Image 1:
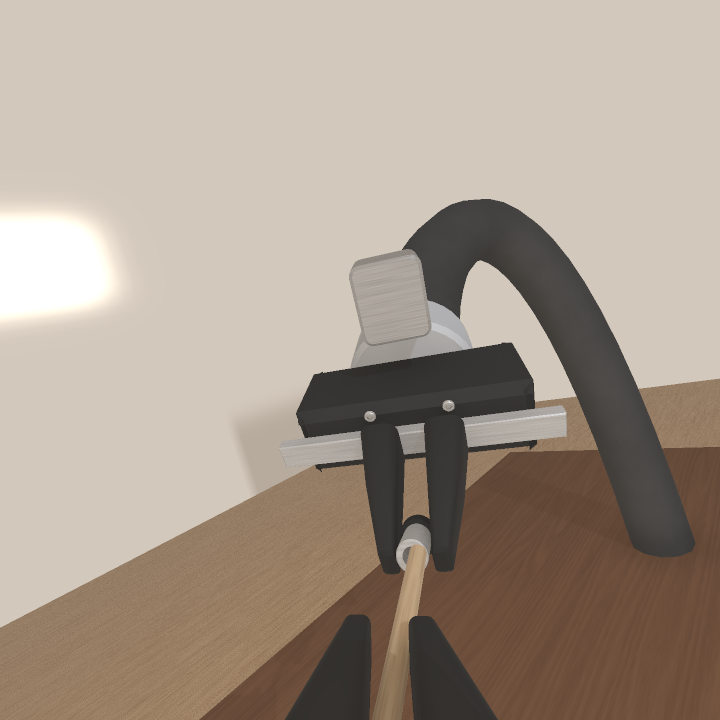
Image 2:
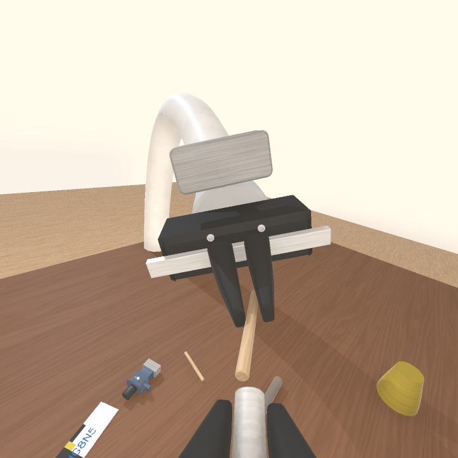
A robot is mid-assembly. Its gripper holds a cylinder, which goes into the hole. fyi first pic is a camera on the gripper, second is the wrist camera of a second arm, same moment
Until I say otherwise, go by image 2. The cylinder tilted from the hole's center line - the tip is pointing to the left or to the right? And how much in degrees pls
left, 5.8°
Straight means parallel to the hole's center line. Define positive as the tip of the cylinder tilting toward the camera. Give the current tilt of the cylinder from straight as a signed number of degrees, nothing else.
20.0
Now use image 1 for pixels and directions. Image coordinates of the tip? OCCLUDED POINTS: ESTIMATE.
[418, 550]
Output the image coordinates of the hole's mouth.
[411, 556]
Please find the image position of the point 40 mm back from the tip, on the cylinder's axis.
[390, 701]
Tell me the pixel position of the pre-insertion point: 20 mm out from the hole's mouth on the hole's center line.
[403, 585]
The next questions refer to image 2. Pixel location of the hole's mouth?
[249, 392]
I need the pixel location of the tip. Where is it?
[241, 376]
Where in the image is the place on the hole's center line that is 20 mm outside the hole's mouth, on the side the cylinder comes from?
[249, 336]
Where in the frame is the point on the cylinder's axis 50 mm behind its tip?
[254, 299]
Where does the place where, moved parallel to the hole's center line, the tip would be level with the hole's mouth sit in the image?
[241, 388]
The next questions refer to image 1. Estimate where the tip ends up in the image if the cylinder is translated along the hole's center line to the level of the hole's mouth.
[419, 546]
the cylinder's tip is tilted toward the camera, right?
yes
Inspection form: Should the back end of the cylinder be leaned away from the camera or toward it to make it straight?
The back end should be leaned 20.5° toward the camera.
